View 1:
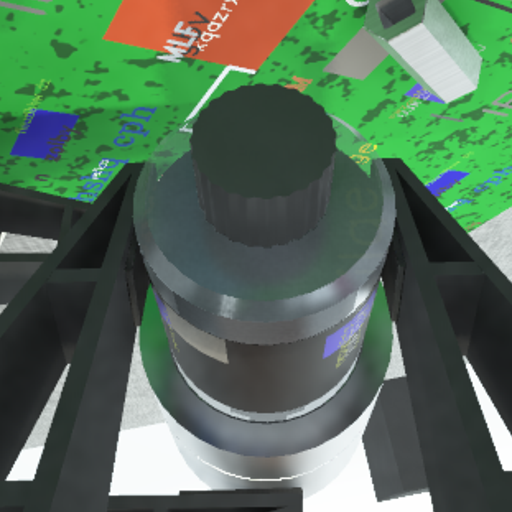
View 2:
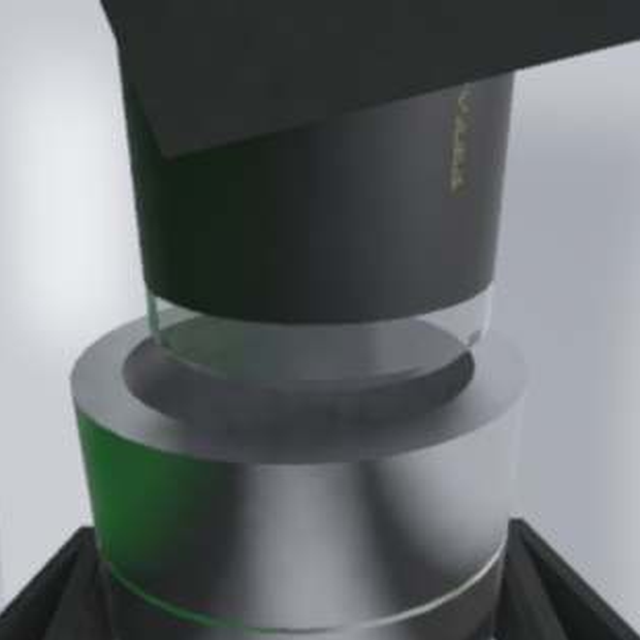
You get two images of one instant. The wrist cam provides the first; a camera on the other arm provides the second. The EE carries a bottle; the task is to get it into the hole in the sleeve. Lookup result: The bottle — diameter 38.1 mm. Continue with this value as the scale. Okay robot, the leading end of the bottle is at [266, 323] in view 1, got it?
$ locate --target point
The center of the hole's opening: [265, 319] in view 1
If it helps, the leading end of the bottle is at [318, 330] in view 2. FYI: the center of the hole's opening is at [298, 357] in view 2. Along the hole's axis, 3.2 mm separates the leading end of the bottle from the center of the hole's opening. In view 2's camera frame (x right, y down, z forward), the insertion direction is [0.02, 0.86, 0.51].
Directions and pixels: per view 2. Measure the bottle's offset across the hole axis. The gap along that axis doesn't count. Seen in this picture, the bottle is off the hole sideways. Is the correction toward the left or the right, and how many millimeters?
Toward the left, 2 mm

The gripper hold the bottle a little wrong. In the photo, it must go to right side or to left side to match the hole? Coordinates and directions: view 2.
Left side

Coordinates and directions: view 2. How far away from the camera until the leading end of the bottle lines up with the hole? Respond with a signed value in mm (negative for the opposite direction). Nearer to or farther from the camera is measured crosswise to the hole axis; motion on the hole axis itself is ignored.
0
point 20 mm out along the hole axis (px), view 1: [265, 274]
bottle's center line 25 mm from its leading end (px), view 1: [265, 265]
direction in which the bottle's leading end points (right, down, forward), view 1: [0.01, 0.63, 0.77]
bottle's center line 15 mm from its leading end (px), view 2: [317, 194]
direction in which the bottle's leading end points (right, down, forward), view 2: [0.02, 0.86, 0.51]
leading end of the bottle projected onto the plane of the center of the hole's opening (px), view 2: [318, 357]
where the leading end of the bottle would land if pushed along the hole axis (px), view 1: [266, 330]
